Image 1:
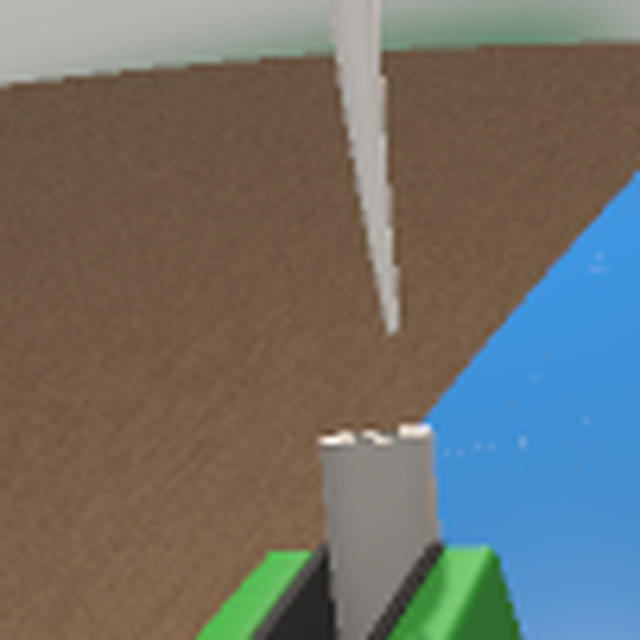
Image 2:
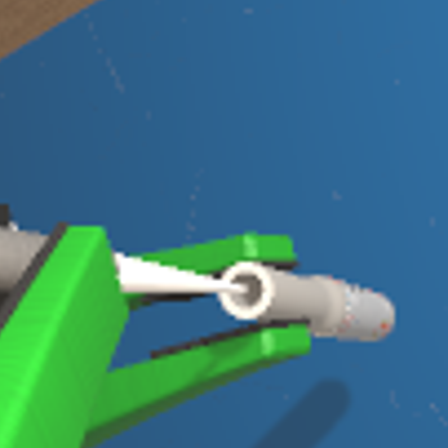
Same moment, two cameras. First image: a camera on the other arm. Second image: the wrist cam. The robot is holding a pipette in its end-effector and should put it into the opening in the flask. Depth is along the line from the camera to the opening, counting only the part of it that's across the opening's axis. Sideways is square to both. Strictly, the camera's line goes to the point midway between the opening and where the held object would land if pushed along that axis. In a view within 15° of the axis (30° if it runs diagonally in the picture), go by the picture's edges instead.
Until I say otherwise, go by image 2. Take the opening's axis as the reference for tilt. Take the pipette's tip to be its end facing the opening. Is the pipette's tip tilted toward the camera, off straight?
Yes.

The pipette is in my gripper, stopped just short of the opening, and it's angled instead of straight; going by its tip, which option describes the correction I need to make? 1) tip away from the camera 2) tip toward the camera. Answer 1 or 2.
1

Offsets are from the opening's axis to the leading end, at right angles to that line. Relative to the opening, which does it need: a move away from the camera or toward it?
away

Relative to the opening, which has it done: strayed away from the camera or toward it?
toward

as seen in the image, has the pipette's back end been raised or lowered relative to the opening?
it's been lowered.
